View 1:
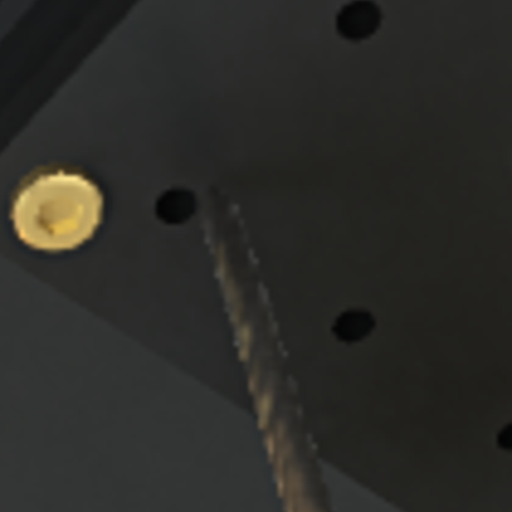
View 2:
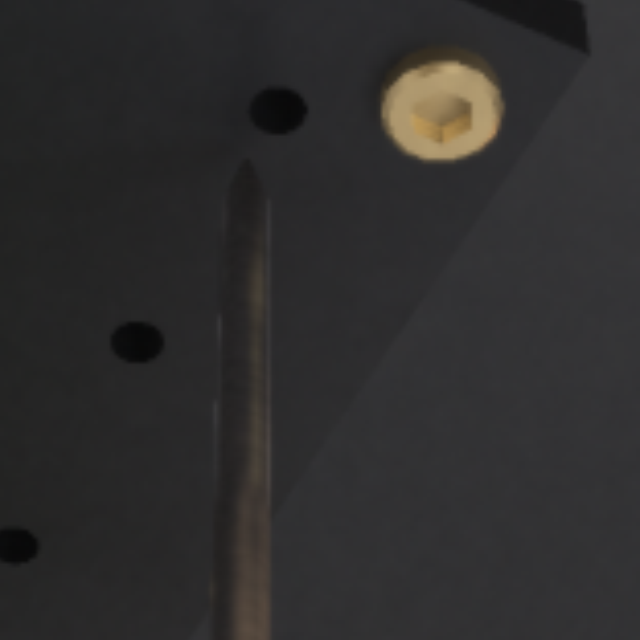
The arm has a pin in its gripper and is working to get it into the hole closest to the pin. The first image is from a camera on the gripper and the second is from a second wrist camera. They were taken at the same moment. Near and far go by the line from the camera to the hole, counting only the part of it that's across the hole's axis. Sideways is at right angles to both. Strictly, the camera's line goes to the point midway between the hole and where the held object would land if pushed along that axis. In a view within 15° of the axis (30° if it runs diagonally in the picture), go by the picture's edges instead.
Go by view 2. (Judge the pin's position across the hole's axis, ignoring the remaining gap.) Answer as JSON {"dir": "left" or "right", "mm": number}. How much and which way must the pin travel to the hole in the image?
{"dir": "right", "mm": 2}
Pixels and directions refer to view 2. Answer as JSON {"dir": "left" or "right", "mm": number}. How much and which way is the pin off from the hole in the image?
{"dir": "left", "mm": 2}
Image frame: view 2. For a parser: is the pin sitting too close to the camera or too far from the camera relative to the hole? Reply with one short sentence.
It is too far from the camera.
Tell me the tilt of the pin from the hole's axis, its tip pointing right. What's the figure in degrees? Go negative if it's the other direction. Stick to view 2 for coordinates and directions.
0
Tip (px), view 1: [211, 187]
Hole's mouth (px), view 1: [176, 206]
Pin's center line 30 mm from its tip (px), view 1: [295, 462]
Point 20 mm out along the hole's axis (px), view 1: [224, 379]
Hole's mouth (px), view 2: [278, 110]
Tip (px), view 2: [246, 161]
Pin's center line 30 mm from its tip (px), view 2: [240, 562]
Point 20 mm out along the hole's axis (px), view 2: [277, 362]
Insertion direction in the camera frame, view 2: [0.01, -0.71, 0.71]
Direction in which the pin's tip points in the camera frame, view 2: [0.01, -0.71, 0.71]
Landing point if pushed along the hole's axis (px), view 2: [246, 149]
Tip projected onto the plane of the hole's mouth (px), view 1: [209, 179]
